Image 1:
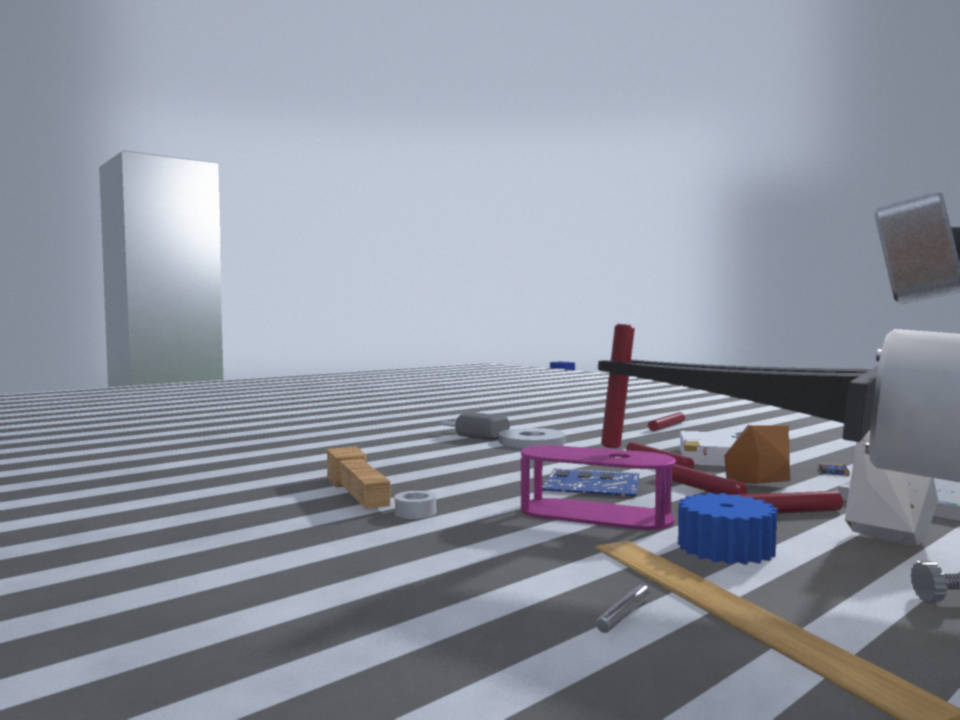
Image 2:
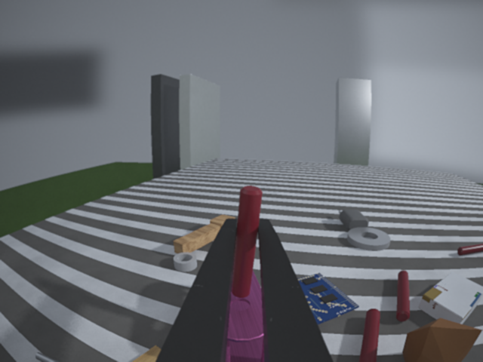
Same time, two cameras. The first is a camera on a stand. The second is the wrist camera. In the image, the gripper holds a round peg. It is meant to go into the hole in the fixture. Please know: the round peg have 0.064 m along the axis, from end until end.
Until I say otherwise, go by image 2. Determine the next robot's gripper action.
Swing the round peg's top 4° to the left and 5° away from the viewer, pivoting on its tip. Move the round peg 5.1 mm toward the viewer. Then push it straight in.
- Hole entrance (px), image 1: [619, 455]
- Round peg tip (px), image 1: [610, 447]
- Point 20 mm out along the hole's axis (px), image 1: [620, 417]
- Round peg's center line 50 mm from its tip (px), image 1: [621, 351]
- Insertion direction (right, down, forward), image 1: [0.00, 1.00, 0.07]
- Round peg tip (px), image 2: [240, 293]
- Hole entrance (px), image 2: [240, 304]
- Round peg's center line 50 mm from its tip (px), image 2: [248, 215]
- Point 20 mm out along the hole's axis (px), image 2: [240, 275]
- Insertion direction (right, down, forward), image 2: [0.00, 0.97, 0.23]
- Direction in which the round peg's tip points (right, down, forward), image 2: [-0.08, 0.95, 0.30]
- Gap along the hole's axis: 3.9 mm
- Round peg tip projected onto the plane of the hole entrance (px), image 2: [240, 298]
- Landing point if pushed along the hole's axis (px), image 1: [610, 454]
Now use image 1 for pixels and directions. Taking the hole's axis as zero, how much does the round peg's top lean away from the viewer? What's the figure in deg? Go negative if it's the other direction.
2
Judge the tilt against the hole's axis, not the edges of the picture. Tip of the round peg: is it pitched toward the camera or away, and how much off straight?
Toward, 2°
